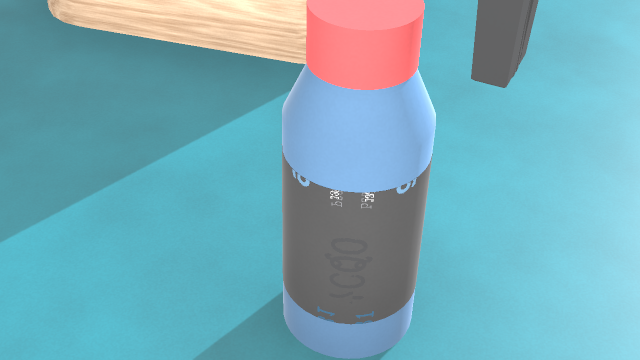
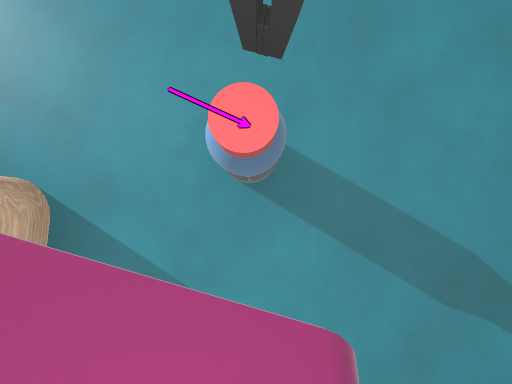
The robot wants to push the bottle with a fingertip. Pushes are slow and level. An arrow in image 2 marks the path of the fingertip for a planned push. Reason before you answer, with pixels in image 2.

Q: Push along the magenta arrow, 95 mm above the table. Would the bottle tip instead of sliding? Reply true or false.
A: Center of mass: (247, 143)
Path: (169, 89) to (248, 125)
The push is 95 mm up, and the edge of the base is 20 mm past the center of mass.
Tipping takes table friction over about 0.2, and most tables have more.
Answer: true
